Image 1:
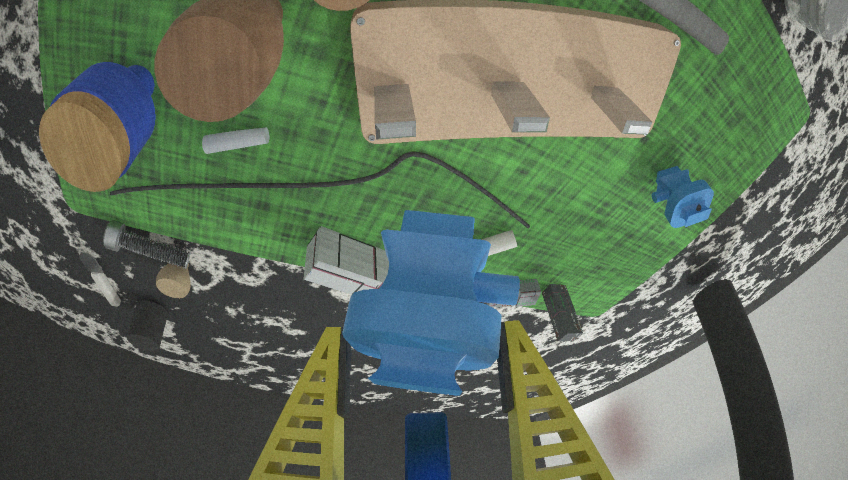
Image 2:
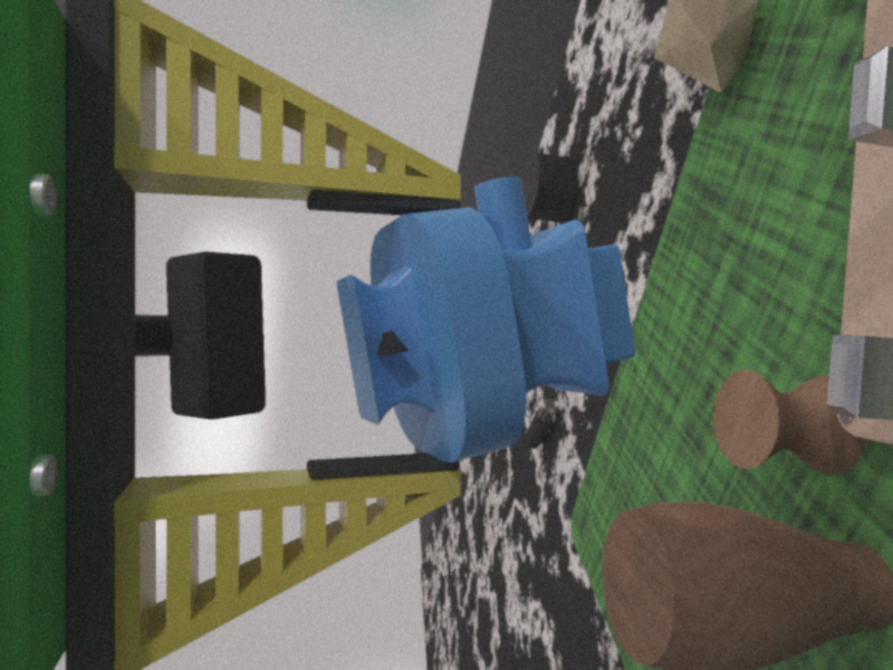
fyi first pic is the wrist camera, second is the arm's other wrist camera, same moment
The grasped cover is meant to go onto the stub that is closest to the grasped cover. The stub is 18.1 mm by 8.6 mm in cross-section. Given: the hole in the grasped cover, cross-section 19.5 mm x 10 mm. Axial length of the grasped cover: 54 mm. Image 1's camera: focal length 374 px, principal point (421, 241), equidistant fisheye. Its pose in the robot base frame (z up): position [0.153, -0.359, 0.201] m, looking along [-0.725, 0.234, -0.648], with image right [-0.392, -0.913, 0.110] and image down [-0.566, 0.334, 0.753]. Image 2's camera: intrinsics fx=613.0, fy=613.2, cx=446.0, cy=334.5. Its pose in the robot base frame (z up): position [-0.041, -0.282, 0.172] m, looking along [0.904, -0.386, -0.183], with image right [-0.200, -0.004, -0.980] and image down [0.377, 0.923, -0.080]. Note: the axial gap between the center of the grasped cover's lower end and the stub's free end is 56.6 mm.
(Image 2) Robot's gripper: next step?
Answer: Tilt the grasped cover's rear end 14° up in the image and 13° farther from the camera, pivoting on its leading end. Move the grasped cover 0.011 m down in the image. Then push it straight on.

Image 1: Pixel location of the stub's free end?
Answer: (396, 132)

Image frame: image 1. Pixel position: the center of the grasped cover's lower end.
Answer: (439, 223)

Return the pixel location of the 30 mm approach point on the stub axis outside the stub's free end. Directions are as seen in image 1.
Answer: (400, 174)

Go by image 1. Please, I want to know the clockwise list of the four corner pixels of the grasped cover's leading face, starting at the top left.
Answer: (404, 209), (474, 216), (471, 237), (406, 230)

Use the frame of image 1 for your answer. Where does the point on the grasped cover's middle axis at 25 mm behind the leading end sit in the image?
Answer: (429, 293)

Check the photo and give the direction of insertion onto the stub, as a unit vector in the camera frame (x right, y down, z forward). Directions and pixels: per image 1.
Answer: [-0.11, -0.75, 0.65]

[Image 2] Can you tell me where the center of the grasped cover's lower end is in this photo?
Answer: (607, 302)

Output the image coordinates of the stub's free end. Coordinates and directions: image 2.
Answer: (837, 374)

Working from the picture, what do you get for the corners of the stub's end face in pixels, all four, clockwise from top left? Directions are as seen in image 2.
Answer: (832, 343), (848, 343), (843, 407), (827, 404)

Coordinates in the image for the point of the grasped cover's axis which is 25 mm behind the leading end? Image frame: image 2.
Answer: (501, 322)

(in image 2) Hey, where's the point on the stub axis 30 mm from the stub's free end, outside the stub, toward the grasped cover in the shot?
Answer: (717, 365)

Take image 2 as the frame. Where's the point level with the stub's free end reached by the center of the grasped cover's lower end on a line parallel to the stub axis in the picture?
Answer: (843, 325)

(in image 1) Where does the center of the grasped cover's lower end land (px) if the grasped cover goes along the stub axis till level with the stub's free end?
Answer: (420, 131)
